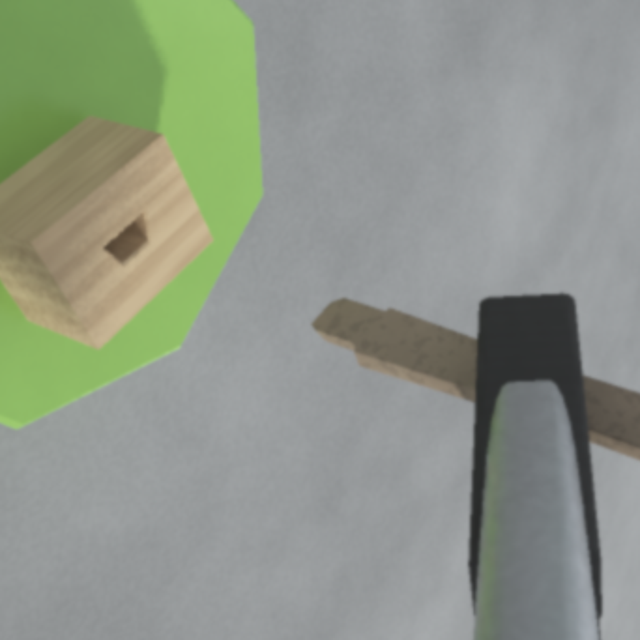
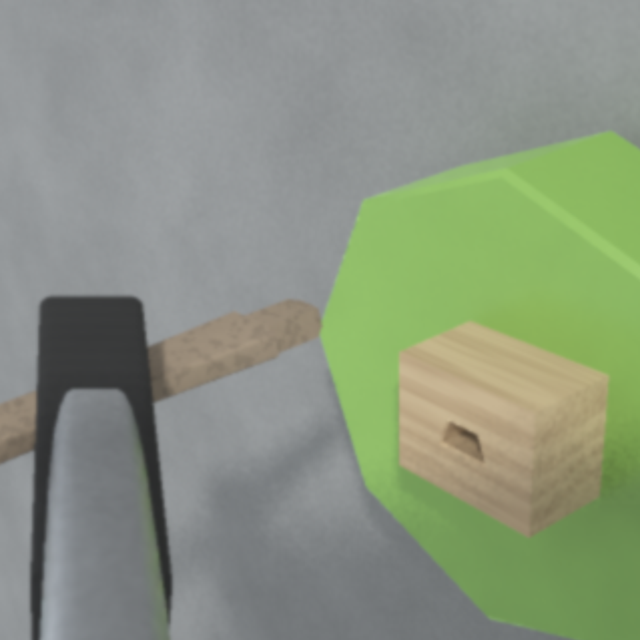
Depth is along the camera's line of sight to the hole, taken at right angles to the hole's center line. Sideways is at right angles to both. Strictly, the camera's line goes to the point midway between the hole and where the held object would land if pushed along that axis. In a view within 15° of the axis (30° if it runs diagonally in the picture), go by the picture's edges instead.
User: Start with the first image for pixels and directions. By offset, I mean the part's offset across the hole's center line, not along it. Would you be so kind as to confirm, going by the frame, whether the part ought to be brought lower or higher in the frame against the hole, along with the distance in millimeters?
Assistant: Higher, 1.3 mm

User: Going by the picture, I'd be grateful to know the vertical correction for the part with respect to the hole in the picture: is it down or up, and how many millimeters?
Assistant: Up, 1.3 mm

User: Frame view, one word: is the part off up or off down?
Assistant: down

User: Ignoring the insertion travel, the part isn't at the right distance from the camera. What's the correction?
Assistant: Bring it closer to the camera.

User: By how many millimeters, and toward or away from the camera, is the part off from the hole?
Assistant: 17.3 mm away from the camera.

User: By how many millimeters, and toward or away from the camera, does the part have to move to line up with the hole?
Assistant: 17.3 mm toward the camera.
